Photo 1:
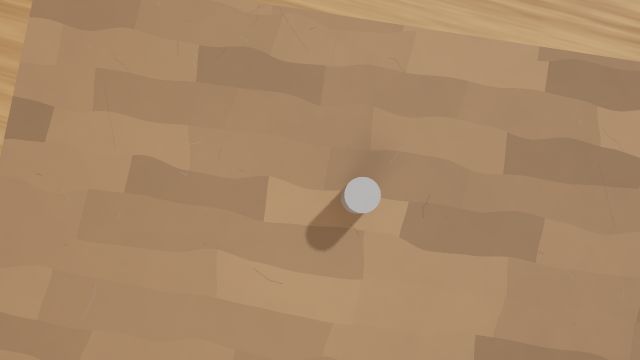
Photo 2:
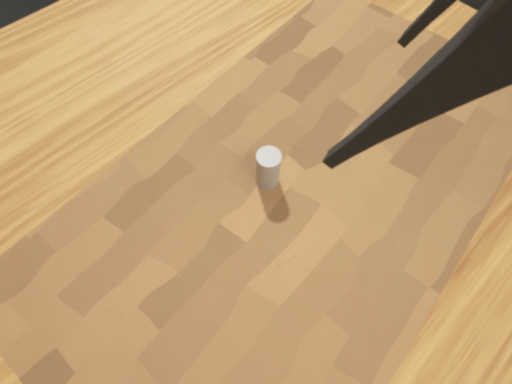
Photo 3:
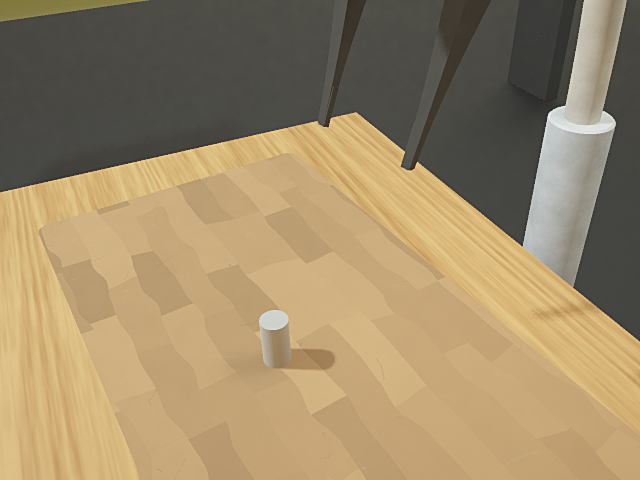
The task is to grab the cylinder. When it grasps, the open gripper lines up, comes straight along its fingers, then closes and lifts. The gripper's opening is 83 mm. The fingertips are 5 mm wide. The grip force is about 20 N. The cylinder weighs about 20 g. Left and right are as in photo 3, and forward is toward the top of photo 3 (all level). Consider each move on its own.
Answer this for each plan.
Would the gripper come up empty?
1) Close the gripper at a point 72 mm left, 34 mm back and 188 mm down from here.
No
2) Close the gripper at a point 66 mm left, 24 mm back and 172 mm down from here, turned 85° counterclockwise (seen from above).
No
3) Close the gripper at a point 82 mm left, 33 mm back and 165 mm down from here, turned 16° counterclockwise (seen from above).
Yes
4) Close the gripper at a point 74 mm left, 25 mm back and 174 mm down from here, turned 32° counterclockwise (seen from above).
No
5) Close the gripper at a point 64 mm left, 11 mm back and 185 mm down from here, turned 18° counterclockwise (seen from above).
Yes
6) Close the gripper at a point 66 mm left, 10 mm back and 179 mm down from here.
Yes
